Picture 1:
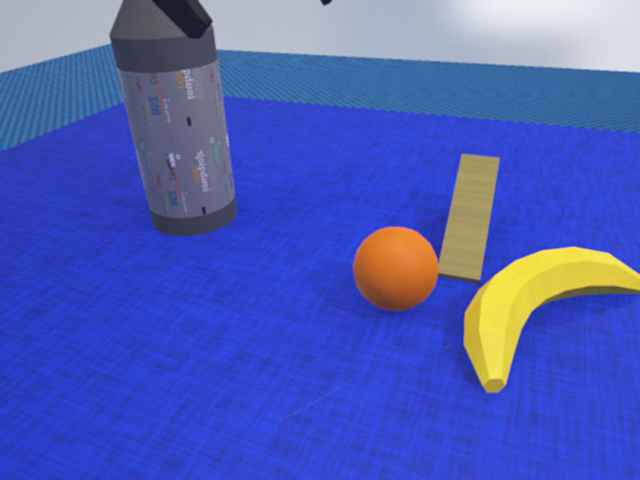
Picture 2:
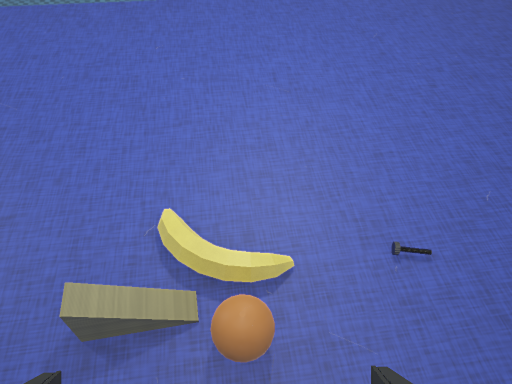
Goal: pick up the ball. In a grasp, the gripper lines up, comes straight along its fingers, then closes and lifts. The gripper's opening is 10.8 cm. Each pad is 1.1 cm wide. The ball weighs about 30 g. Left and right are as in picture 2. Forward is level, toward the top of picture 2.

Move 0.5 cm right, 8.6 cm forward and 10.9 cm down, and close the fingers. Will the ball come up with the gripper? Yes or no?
No

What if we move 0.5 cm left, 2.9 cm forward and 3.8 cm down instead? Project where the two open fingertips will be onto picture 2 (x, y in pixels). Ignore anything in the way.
(100, 342) and (328, 338)

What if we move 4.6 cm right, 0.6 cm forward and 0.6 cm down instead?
(198, 374) and (486, 369)

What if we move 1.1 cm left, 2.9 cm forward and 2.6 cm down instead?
(78, 332) and (319, 328)
